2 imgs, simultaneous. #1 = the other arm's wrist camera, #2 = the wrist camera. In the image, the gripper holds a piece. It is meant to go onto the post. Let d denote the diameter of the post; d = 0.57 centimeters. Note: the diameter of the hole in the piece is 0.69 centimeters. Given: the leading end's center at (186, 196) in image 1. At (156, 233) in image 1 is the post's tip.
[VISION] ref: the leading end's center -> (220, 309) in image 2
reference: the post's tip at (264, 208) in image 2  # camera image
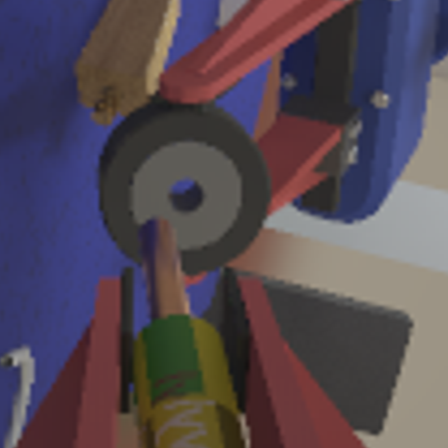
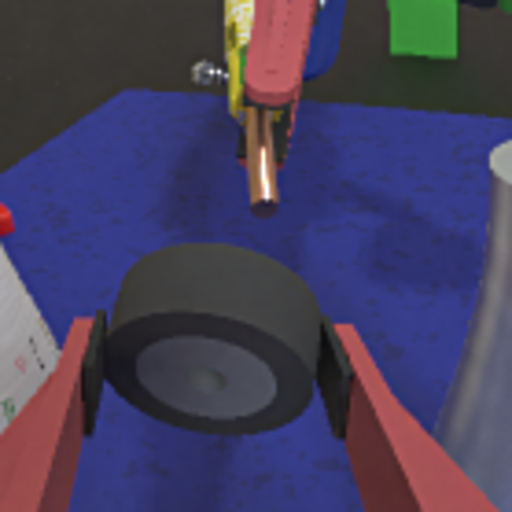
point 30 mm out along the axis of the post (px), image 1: (142, 155)
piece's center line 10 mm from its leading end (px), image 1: (180, 182)
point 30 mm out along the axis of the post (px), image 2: (273, 330)
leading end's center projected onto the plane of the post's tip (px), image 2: (217, 174)
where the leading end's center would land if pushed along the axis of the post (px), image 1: (208, 284)
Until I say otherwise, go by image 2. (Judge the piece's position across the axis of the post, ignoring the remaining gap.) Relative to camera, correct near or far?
Far
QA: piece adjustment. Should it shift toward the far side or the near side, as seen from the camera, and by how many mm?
Far side, 10.0 mm
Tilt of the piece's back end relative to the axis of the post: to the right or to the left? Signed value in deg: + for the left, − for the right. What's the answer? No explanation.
10
